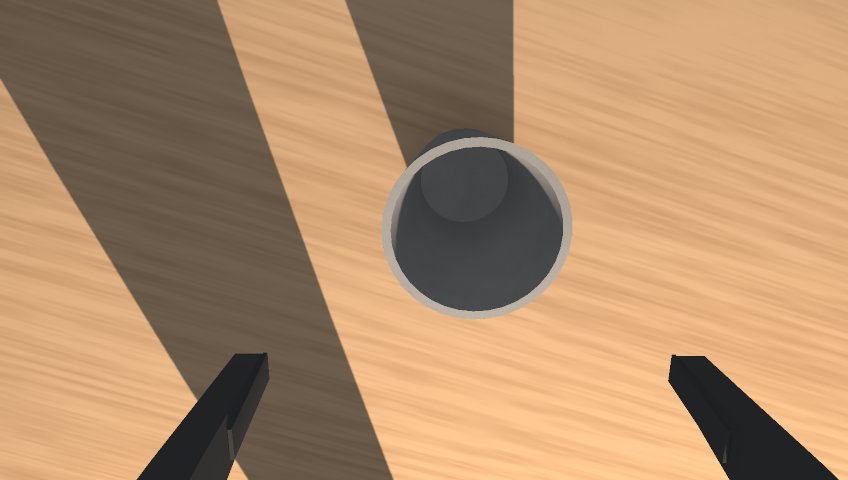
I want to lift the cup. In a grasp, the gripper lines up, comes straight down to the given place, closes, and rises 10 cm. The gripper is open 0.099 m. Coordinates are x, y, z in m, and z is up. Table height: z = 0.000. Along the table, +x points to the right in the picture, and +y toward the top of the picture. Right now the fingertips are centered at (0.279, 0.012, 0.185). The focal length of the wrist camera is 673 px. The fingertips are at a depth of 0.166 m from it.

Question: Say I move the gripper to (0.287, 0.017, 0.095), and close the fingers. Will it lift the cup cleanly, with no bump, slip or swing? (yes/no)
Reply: no

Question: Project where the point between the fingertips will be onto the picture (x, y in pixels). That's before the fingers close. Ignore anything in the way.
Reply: (476, 235)

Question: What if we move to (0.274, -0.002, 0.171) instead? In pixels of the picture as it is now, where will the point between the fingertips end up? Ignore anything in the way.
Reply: (446, 385)

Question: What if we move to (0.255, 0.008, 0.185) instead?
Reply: (371, 378)

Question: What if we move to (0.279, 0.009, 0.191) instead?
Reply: (470, 386)

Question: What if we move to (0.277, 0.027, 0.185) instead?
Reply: (462, 309)
